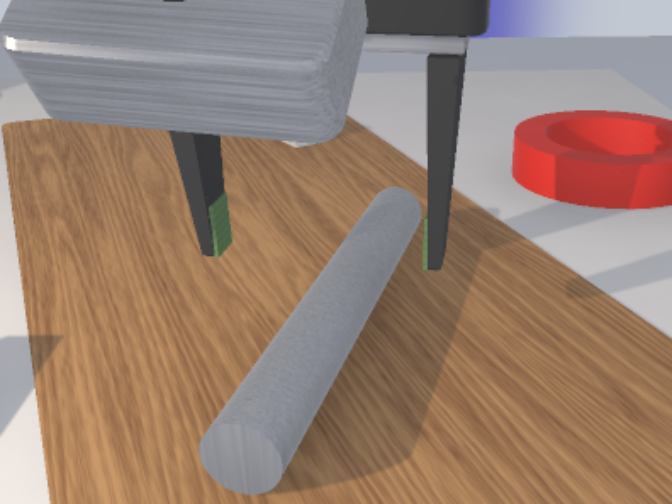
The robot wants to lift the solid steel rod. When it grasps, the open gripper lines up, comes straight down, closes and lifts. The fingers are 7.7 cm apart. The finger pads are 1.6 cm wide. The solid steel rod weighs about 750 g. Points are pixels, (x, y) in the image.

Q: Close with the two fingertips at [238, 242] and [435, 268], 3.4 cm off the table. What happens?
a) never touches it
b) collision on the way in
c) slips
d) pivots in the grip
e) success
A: a
